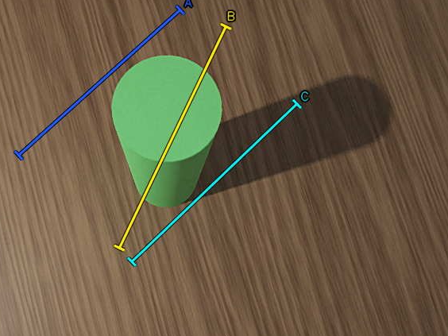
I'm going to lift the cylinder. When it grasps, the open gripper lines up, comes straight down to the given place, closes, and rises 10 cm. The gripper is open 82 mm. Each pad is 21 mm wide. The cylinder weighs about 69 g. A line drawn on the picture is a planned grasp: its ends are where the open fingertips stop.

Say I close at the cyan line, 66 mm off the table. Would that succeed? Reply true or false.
false
